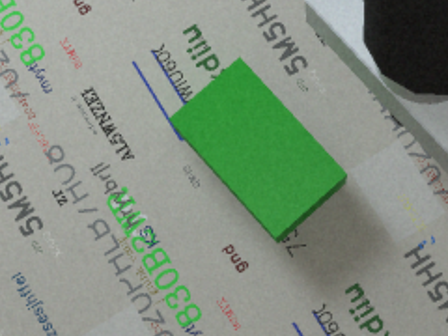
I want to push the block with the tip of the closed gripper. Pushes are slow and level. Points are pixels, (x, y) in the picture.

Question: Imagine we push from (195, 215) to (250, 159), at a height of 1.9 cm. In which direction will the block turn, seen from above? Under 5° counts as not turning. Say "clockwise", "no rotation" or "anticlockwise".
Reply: no rotation
